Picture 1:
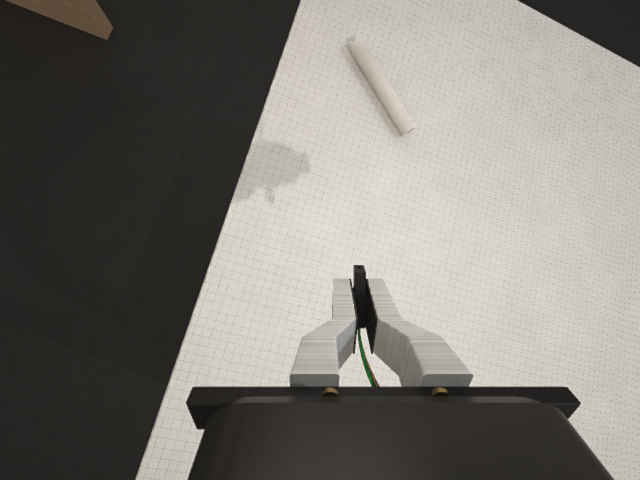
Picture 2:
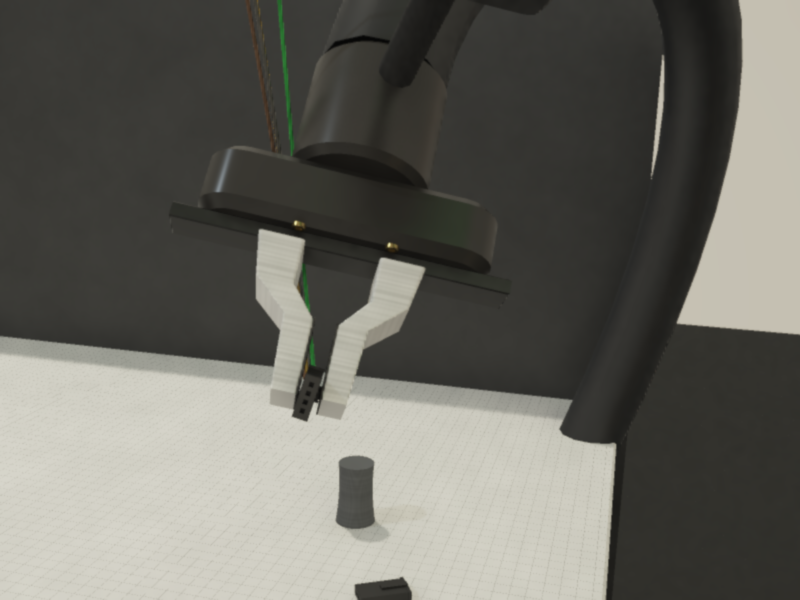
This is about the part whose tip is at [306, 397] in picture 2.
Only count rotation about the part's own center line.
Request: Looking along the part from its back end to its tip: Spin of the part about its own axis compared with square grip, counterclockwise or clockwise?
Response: Counterclockwise
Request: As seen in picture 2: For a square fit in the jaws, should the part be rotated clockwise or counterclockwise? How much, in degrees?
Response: 6 deg counterclockwise
